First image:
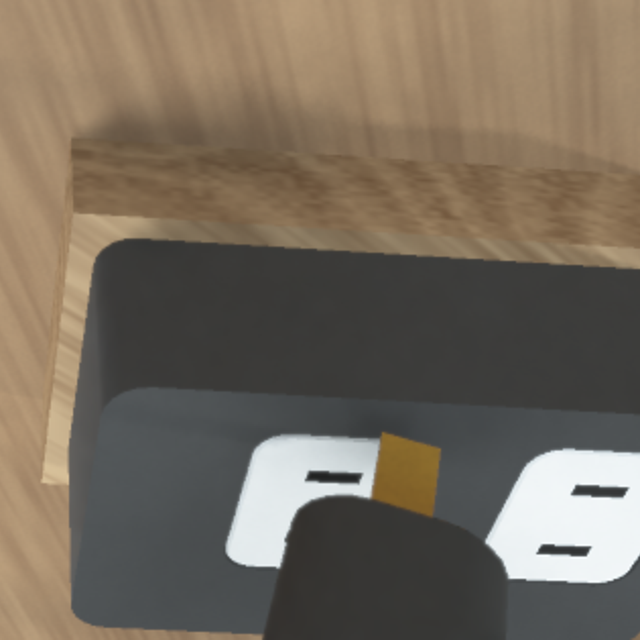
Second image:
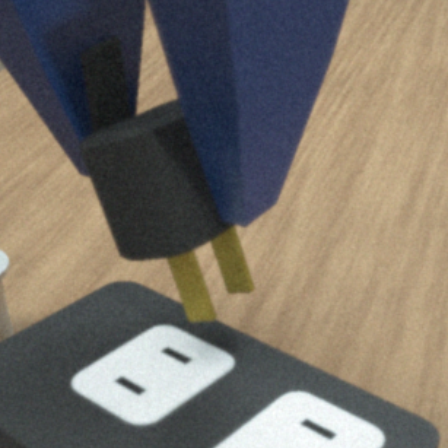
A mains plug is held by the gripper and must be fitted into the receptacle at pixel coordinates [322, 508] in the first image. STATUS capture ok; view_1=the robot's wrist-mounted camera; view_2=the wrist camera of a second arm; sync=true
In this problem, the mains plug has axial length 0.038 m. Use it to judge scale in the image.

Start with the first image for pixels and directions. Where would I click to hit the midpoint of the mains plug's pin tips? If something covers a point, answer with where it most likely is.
(399, 479)

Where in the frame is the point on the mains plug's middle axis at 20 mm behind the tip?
(376, 629)

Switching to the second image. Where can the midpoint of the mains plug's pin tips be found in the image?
(223, 306)

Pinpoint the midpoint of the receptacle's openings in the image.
(153, 370)

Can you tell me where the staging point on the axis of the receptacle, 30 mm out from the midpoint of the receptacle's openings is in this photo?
(141, 230)

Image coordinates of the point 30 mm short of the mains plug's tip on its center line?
(172, 157)

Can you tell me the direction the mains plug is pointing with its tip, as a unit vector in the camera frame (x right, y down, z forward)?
[0.31, 0.86, 0.41]

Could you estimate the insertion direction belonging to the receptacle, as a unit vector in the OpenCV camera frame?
[0.01, 0.77, 0.63]

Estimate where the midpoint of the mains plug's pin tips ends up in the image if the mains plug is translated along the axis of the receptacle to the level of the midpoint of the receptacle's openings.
(223, 339)

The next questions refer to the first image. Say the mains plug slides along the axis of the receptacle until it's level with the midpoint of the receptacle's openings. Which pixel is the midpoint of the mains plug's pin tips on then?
(381, 425)

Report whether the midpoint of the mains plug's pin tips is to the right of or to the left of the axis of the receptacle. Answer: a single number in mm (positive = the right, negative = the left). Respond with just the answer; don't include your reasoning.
10.0

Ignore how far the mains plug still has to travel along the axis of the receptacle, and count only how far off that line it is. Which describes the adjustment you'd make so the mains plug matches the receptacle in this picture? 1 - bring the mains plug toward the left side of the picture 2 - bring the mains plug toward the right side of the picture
1

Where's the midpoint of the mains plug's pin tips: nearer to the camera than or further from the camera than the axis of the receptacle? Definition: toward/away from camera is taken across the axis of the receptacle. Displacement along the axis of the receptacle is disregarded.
nearer

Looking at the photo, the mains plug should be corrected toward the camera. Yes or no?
No

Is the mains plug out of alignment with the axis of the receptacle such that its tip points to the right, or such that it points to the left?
right

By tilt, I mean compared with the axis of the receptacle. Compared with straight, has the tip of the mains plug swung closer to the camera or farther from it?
farther

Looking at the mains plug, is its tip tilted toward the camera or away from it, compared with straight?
away

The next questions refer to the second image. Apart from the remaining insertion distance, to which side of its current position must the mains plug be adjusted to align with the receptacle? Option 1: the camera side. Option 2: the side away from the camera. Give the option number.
1

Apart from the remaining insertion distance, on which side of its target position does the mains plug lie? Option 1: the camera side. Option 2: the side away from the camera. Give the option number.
2

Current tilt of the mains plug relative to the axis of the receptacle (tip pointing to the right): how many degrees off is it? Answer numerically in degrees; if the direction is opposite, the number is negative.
16

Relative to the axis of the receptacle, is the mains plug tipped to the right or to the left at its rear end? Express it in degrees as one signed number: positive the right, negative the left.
-16
